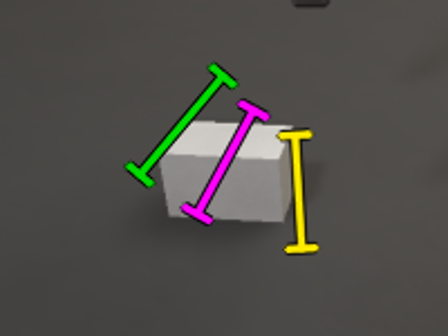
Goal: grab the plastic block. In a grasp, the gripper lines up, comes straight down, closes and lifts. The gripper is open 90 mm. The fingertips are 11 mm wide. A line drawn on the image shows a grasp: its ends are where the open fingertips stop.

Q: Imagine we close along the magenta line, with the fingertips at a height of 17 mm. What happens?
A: It's held firmly, and lifts cleanly.
